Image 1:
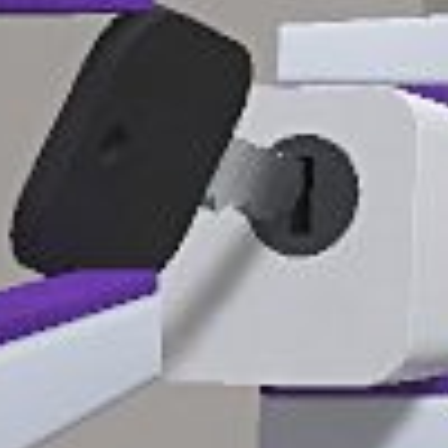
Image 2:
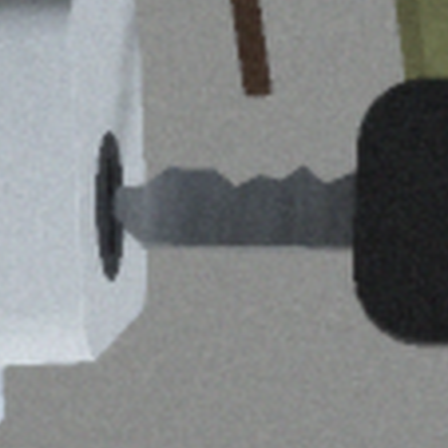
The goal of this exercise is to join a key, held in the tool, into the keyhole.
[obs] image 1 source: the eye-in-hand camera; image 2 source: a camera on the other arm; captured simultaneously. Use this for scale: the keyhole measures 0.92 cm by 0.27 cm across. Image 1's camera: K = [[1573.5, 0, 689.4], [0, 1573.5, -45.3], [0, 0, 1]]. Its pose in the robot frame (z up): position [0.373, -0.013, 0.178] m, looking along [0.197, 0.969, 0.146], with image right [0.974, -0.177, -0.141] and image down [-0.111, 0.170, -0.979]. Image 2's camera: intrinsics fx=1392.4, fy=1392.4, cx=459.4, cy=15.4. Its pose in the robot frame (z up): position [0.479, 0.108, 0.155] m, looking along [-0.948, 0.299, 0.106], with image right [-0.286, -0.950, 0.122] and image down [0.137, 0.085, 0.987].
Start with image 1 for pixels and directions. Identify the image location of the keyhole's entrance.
(301, 195)
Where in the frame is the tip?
(290, 195)
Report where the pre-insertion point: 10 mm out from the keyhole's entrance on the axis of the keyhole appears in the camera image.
(264, 190)
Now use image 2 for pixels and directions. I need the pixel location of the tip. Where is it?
(115, 203)
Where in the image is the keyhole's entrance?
(110, 205)
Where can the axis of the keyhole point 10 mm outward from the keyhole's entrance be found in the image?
(213, 200)
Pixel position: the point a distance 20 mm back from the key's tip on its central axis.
(317, 206)
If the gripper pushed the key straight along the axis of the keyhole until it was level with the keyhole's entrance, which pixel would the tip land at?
(113, 203)
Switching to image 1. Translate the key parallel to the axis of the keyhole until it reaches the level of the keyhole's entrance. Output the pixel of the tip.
(291, 196)
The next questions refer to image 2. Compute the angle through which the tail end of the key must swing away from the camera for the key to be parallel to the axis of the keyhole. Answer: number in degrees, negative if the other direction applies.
+1.8
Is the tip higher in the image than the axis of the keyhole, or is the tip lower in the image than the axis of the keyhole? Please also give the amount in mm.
0.2 mm higher
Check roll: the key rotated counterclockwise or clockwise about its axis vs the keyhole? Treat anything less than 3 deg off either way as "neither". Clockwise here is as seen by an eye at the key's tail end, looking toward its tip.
Clockwise
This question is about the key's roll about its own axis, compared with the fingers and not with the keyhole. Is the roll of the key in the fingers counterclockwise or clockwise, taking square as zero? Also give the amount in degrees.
21.9 deg clockwise
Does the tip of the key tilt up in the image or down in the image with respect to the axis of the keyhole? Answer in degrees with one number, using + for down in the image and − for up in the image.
-3.7
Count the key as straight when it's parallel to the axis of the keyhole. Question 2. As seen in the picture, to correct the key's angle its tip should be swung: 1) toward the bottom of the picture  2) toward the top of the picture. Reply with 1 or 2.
1
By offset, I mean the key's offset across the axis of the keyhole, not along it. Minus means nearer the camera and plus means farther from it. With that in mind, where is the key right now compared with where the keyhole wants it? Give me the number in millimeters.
+1.4 mm
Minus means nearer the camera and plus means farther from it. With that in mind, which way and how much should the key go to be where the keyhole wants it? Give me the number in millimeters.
-1.4 mm
